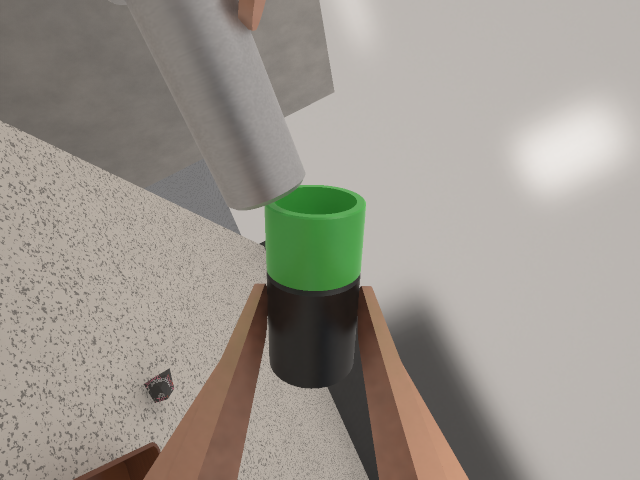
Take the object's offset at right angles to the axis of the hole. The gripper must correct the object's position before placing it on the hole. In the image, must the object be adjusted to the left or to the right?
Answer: To the right
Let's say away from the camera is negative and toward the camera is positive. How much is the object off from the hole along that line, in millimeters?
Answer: +6.9 mm
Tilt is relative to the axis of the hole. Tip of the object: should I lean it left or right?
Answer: Left.
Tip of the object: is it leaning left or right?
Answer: Right.
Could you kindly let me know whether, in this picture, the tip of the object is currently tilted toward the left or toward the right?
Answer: The tip is tilted toward the right.
